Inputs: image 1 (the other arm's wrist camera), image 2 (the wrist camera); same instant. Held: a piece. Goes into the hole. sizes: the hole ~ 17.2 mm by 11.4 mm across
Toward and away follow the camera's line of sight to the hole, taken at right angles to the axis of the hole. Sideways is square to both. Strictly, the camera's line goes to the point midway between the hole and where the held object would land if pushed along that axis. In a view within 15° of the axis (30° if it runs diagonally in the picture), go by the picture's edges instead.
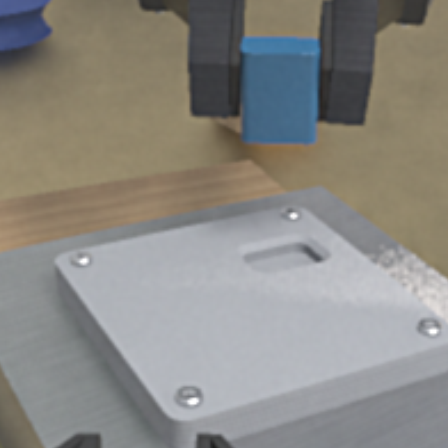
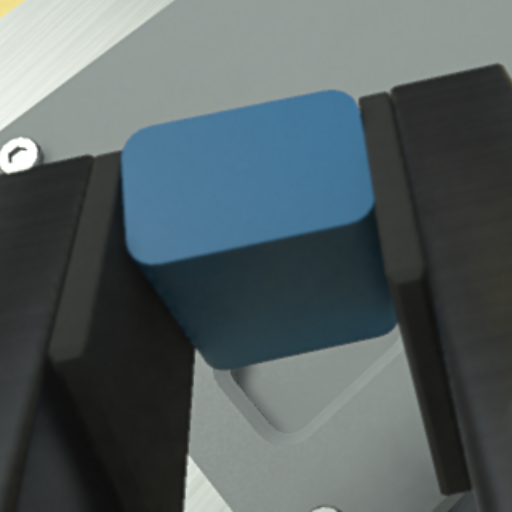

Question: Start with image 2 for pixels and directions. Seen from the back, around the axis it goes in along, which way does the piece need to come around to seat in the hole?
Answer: Counterclockwise

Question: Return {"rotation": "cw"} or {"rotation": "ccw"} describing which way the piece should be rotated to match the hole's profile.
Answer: {"rotation": "ccw"}

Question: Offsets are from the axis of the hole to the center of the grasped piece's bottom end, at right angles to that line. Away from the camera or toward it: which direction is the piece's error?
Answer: Toward the camera.

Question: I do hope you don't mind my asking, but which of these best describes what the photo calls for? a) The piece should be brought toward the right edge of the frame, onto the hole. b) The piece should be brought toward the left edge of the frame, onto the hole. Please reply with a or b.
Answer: b

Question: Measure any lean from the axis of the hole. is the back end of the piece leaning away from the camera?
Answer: yes

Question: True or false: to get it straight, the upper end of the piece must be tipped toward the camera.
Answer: True

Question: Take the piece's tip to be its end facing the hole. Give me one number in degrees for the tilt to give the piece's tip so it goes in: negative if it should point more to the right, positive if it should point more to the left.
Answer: -3.1°

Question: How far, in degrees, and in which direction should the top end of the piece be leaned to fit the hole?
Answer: 3.1° to the left

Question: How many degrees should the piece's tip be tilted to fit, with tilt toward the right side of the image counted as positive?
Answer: 3.1°
